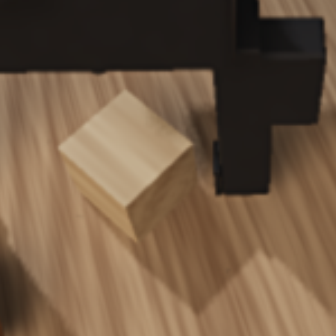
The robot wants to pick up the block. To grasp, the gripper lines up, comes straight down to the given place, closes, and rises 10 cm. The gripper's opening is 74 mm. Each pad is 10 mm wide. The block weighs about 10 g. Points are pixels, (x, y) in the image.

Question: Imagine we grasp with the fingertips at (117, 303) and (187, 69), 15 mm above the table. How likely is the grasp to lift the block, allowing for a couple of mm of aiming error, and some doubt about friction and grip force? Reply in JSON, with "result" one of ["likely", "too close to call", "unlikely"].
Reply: {"result": "too close to call"}
